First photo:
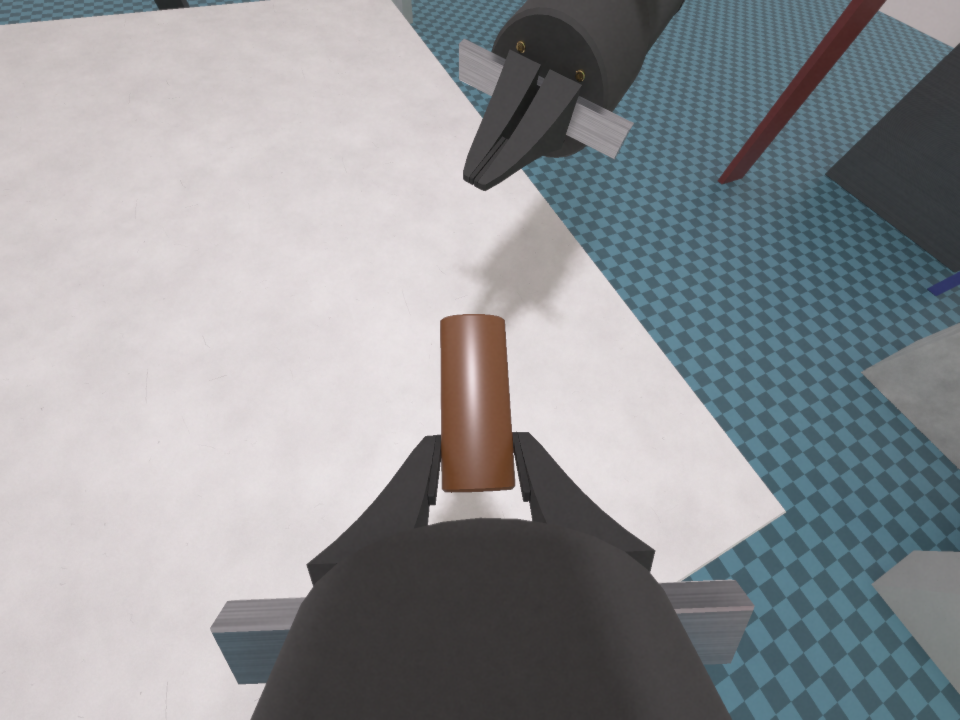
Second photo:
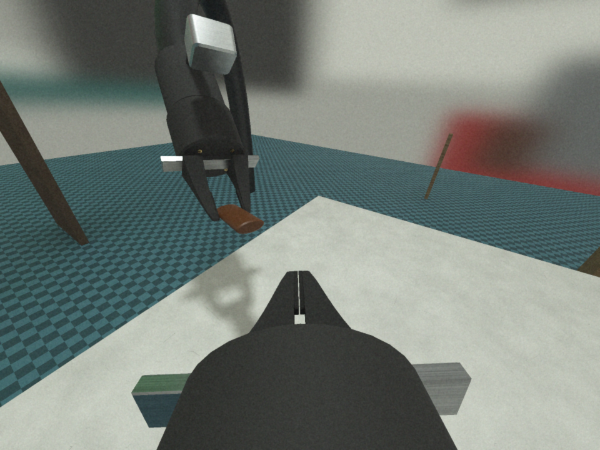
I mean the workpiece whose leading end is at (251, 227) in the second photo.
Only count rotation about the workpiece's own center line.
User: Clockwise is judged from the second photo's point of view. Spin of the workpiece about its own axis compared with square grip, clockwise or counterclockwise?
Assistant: counterclockwise
